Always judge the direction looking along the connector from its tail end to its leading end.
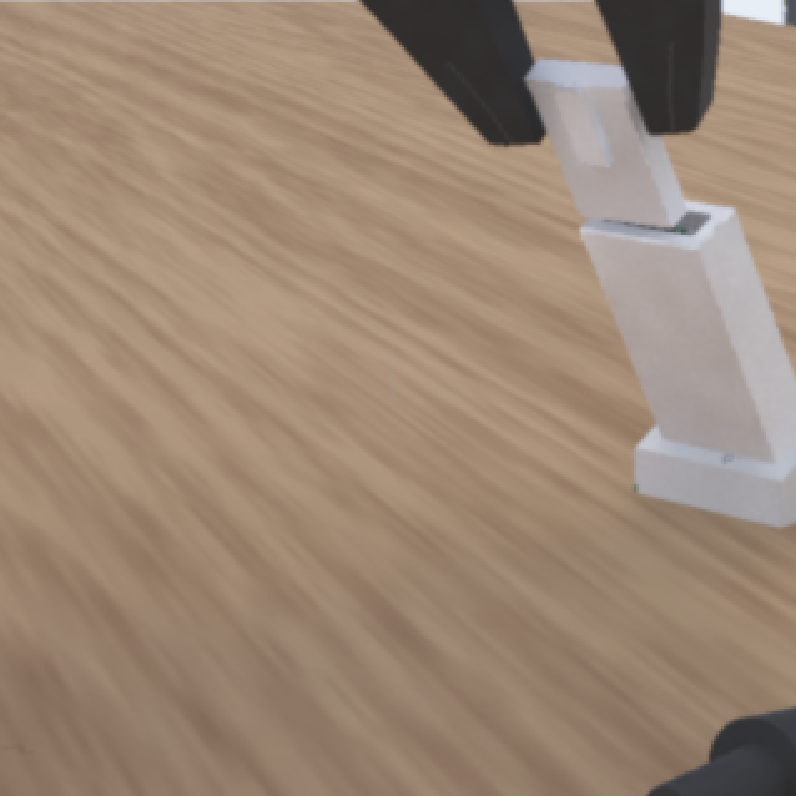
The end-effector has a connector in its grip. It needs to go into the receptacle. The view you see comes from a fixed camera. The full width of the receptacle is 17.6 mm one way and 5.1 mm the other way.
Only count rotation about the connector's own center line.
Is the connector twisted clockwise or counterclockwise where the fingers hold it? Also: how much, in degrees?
clockwise, 15°

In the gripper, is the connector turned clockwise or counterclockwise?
clockwise
